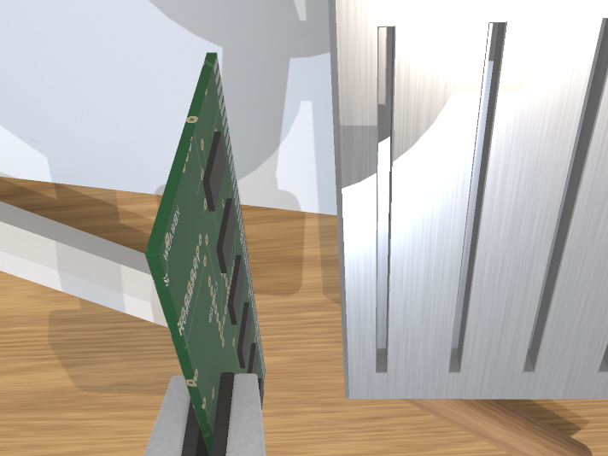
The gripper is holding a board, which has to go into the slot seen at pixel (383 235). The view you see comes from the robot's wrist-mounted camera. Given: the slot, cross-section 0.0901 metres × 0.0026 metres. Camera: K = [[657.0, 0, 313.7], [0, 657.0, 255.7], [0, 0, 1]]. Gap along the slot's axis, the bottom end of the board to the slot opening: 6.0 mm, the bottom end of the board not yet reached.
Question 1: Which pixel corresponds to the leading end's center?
(243, 247)
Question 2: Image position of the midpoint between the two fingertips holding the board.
(218, 393)
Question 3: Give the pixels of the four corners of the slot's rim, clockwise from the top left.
(378, 35), (394, 34), (386, 369), (376, 369)
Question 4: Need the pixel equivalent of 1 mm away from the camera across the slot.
3.7
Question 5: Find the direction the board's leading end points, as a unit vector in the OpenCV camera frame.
[0.05, -0.72, 0.69]
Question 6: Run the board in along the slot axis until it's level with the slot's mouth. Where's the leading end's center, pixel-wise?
(246, 230)
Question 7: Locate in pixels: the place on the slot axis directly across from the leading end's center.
(384, 253)
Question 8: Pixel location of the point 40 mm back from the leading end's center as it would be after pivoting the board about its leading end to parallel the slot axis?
(211, 405)
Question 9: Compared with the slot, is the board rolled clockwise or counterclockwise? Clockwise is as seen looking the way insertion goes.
clockwise
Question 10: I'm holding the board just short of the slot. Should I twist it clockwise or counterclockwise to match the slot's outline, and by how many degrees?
Counterclockwise, 2 degrees.
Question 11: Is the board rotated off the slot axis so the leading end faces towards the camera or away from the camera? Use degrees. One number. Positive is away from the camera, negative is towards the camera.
-6
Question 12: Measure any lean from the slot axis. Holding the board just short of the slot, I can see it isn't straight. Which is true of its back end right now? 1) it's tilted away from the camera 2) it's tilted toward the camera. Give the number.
1
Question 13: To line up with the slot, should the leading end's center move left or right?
right
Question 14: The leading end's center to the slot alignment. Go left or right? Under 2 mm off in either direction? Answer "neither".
right
